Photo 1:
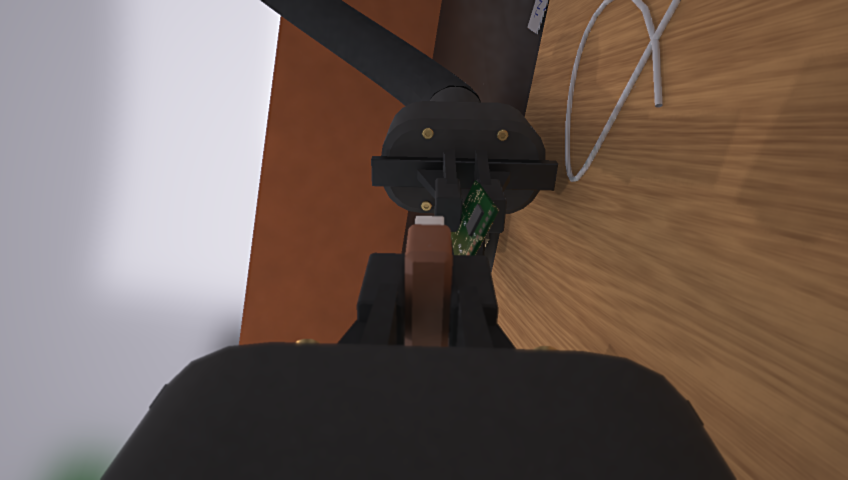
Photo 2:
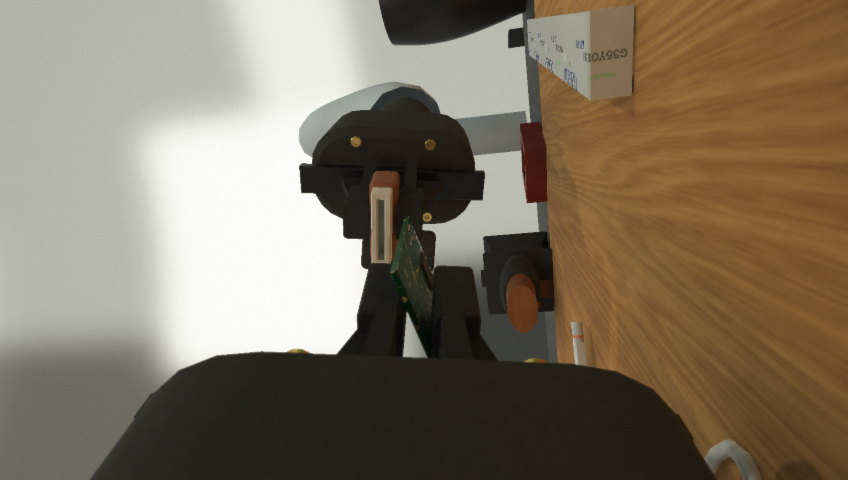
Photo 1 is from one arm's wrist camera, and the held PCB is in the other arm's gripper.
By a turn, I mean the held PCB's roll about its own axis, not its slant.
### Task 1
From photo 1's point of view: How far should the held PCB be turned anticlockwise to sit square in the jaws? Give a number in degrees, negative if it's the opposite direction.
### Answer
24.3
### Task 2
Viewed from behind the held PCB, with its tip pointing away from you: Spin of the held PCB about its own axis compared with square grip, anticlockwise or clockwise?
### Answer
Anticlockwise
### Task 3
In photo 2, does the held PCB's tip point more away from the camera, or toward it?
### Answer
Away
